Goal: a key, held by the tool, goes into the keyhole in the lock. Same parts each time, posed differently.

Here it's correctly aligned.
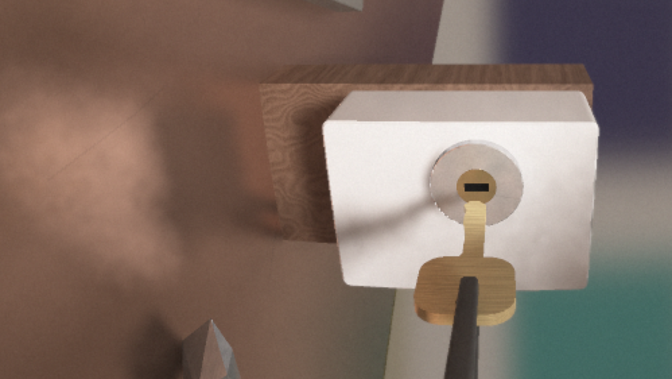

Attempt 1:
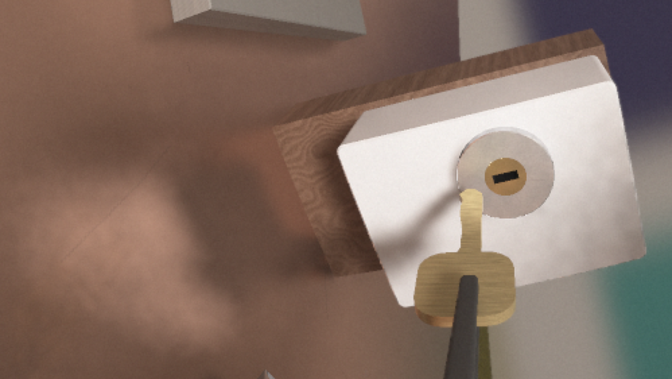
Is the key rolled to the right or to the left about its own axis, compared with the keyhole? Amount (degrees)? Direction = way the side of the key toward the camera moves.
13 degrees right
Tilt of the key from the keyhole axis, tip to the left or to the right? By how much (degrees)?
2 degrees left
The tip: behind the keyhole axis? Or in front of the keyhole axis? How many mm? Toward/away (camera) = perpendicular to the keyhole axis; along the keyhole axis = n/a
3.5 mm behind
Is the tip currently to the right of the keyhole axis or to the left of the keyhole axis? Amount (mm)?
10.8 mm left
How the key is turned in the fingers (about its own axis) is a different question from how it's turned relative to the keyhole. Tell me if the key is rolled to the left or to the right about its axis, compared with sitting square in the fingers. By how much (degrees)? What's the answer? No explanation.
2 degrees left
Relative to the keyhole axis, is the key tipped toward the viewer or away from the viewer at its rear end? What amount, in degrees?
5 degrees away
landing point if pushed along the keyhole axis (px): (471, 184)

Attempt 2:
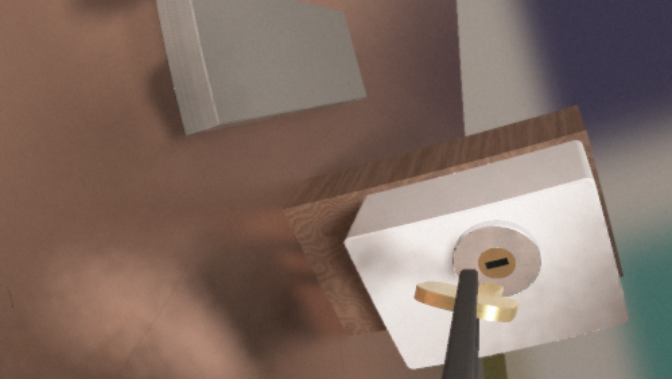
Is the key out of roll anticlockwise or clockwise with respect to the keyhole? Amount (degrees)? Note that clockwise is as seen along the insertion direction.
27 degrees clockwise
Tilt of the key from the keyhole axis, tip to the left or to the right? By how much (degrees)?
8 degrees right
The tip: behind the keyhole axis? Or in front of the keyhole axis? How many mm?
2.4 mm in front
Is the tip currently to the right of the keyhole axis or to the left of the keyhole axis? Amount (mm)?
1.1 mm left
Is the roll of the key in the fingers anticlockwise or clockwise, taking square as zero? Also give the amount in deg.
8 degrees clockwise
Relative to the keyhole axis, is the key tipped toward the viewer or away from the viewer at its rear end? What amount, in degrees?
32 degrees toward
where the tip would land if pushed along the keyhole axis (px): (493, 257)

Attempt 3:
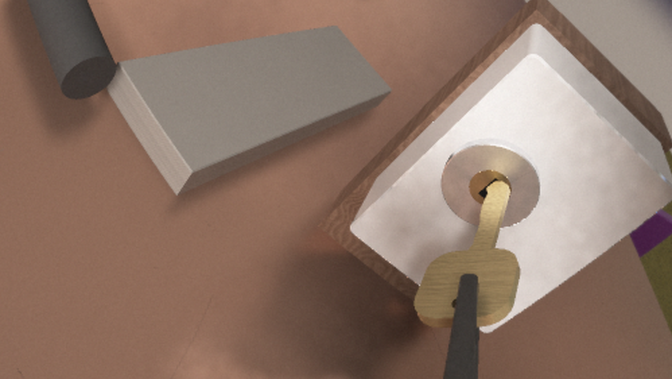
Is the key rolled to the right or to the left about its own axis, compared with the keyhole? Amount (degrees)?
33 degrees right
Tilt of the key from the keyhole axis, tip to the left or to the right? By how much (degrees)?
4 degrees right
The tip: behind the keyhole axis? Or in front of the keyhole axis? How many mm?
3.3 mm in front
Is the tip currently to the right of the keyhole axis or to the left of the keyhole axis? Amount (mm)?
2.5 mm right
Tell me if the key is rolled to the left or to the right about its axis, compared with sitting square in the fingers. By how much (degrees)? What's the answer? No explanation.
12 degrees left
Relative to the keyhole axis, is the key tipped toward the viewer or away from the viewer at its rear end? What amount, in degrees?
5 degrees away
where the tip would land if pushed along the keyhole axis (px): (499, 181)

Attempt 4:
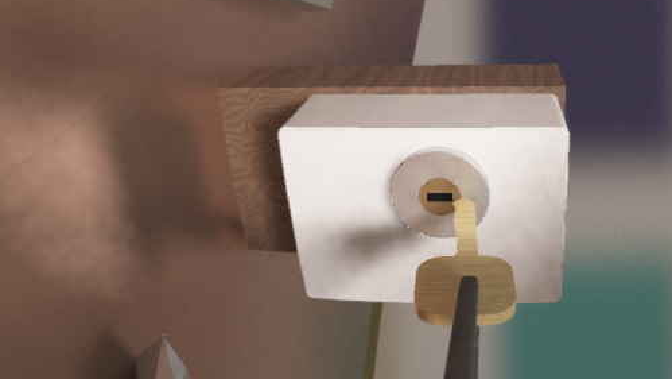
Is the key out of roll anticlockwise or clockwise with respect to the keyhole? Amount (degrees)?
1 degree clockwise
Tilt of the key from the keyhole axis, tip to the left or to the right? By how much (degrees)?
3 degrees left
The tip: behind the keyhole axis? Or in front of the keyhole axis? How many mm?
0.5 mm behind
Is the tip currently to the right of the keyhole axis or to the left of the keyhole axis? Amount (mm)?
7.4 mm right
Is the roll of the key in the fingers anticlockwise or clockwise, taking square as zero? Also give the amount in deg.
1 degree clockwise
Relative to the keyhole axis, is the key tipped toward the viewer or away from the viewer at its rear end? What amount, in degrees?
0 degrees
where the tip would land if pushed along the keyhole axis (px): (462, 201)

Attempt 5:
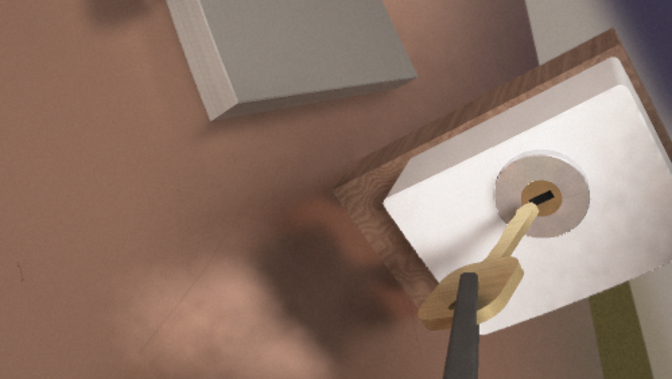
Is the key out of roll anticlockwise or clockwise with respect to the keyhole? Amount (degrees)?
3 degrees clockwise
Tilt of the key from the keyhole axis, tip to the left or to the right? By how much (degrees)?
15 degrees right
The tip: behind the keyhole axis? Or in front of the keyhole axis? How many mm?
1.2 mm in front
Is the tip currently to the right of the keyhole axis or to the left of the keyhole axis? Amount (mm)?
3.3 mm left
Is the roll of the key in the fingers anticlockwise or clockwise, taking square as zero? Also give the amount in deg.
27 degrees anticlockwise
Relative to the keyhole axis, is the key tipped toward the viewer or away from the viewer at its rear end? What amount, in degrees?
3 degrees away
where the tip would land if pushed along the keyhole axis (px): (531, 194)

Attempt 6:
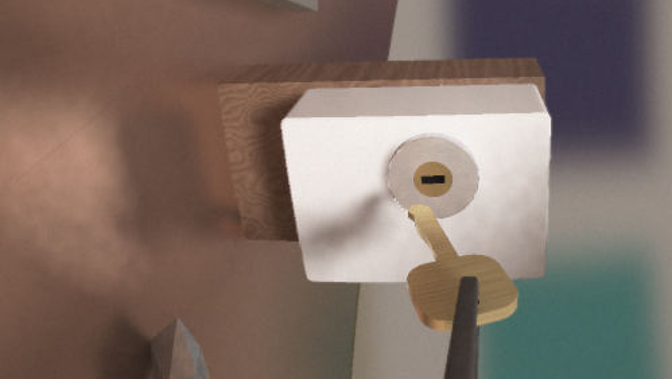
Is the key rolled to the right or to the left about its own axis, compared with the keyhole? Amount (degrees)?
0 degrees
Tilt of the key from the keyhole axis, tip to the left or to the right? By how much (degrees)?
18 degrees left
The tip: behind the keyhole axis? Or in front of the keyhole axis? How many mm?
1.1 mm behind
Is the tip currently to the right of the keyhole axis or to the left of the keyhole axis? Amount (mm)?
4.7 mm left
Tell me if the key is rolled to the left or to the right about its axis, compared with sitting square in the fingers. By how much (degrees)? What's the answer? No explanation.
0 degrees
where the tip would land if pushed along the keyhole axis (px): (419, 180)

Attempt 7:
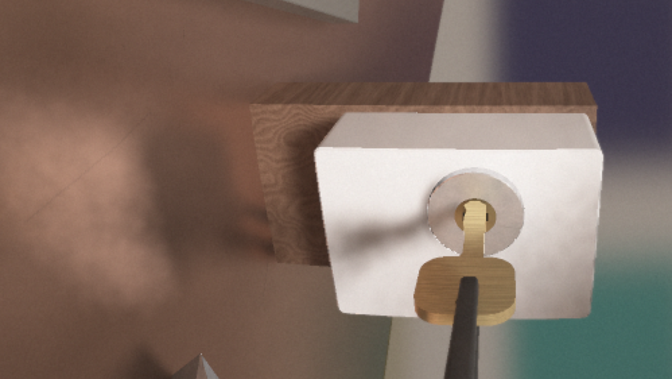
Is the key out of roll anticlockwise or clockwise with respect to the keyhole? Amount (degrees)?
0 degrees
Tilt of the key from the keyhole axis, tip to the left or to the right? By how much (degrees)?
0 degrees
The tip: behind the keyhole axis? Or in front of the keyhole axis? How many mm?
5.0 mm in front
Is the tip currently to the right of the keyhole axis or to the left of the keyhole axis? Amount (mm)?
0.6 mm left
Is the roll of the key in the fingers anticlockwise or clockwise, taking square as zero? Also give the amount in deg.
0 degrees
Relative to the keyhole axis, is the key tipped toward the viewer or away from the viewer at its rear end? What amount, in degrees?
0 degrees
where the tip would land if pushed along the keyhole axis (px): (474, 203)
